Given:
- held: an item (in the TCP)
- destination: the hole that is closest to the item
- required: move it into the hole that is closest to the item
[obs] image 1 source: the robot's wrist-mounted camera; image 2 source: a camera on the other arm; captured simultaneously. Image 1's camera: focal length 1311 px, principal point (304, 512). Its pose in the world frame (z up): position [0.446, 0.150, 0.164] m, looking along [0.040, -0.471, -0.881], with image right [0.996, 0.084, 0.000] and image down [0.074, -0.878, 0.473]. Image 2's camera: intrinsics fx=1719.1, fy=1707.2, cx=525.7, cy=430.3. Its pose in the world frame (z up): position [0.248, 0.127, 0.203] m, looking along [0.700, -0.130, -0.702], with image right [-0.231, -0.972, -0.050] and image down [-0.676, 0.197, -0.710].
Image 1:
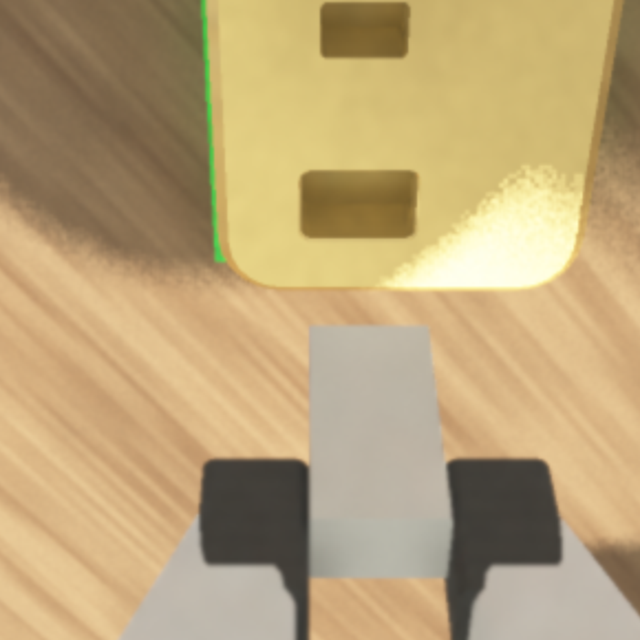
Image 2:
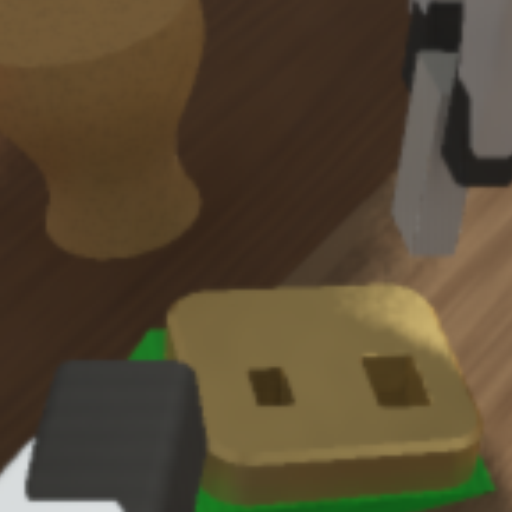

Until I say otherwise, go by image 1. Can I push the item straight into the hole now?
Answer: Yes. It's lined up and straight, so guide it straight in.
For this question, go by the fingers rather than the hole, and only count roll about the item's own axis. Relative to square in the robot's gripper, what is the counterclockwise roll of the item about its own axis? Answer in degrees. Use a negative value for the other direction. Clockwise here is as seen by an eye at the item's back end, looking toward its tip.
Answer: 0
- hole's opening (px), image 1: (359, 206)
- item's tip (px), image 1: (367, 354)
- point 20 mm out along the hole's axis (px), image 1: (364, 302)
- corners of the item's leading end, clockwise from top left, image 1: (308, 325), (429, 325), (424, 382), (308, 382)
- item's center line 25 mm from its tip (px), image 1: (378, 525)
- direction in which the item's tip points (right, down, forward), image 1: [0.00, -0.68, 0.74]
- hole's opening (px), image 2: (396, 379)
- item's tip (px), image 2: (423, 233)
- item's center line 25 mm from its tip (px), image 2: (449, 90)
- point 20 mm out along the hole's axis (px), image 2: (414, 281)
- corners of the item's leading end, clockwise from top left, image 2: (391, 211), (434, 210), (455, 255), (411, 256)
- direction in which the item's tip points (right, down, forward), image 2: [-0.19, 0.75, 0.63]
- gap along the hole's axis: 29.2 mm
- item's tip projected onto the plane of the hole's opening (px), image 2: (396, 379)
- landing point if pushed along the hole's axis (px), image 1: (359, 206)
